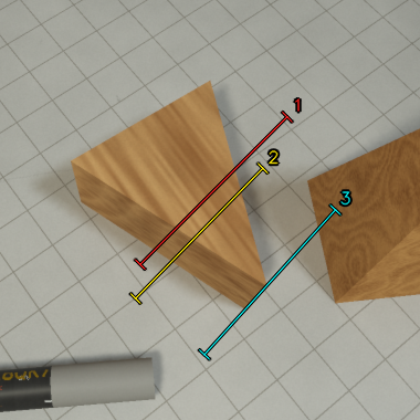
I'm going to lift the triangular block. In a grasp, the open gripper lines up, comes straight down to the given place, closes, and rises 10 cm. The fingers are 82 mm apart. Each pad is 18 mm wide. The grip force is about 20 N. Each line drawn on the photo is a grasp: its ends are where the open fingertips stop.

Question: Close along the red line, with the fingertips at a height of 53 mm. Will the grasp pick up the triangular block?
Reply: No.
